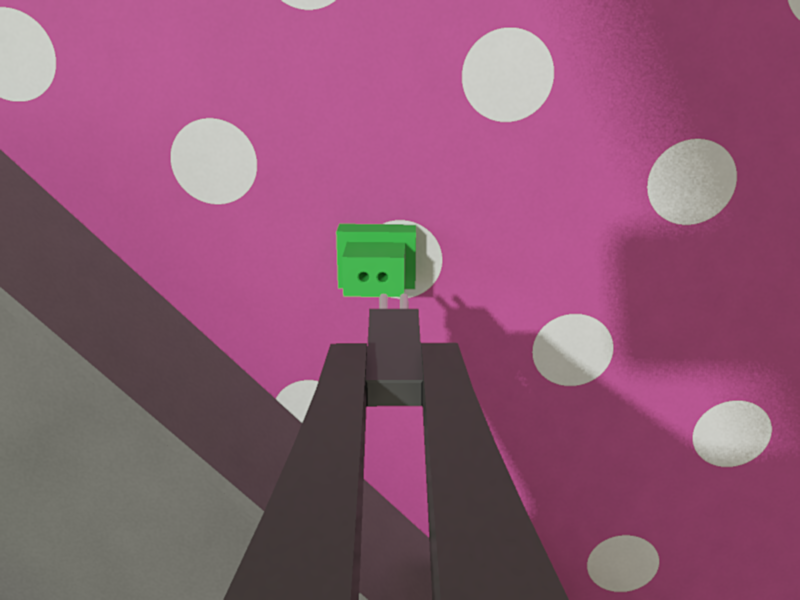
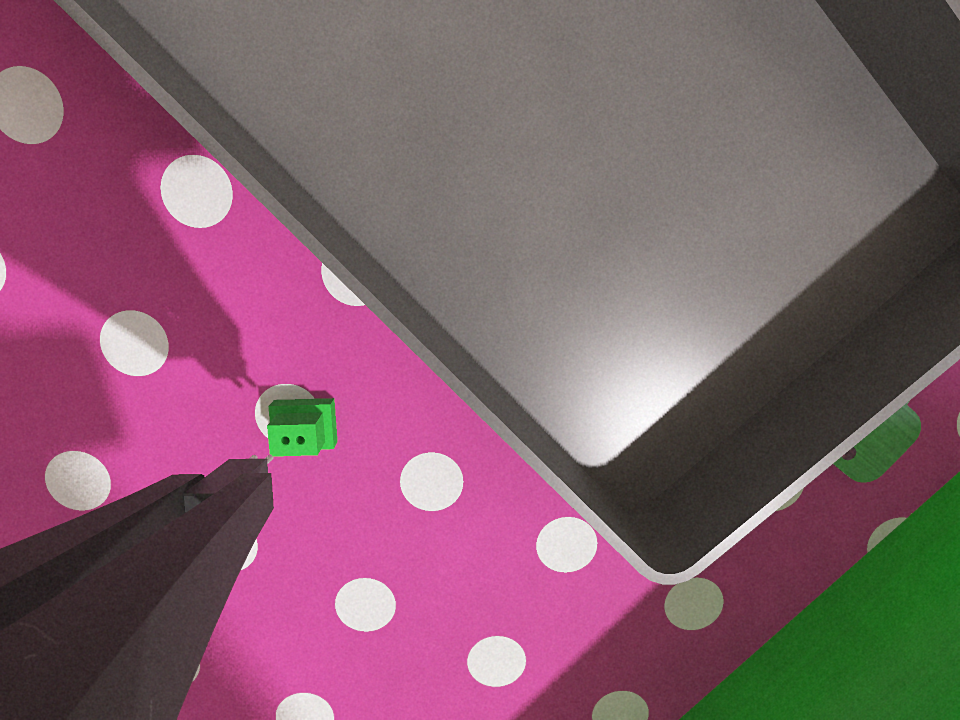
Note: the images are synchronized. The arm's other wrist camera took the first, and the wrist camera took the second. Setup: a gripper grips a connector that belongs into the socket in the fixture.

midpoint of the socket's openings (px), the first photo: (373,277)
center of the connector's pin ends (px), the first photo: (393,297)
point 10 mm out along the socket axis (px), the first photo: (369,298)
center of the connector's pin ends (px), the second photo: (262,457)
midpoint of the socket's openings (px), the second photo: (292,440)
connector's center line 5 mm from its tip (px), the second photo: (254,464)
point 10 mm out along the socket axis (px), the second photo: (281,456)
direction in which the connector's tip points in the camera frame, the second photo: [0.02, -0.15, 0.99]
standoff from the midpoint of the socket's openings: 9.8 mm
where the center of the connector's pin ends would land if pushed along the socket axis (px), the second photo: (274,441)
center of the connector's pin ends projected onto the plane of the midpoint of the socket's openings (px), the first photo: (396,276)
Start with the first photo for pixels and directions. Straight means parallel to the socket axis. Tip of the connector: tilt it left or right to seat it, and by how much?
Right by 3°
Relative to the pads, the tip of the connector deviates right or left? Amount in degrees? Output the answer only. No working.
0°
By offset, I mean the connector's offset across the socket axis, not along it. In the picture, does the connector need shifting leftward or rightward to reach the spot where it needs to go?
It needs shifting leftward.
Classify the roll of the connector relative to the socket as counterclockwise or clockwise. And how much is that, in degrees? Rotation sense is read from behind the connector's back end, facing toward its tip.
0°
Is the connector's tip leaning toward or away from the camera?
It's leaning toward the camera.
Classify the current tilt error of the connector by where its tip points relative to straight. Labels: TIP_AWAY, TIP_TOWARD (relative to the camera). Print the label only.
TIP_TOWARD
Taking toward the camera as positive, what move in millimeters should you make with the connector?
-0.8 mm
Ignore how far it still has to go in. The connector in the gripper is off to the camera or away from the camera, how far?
To the camera, 0.8 mm.
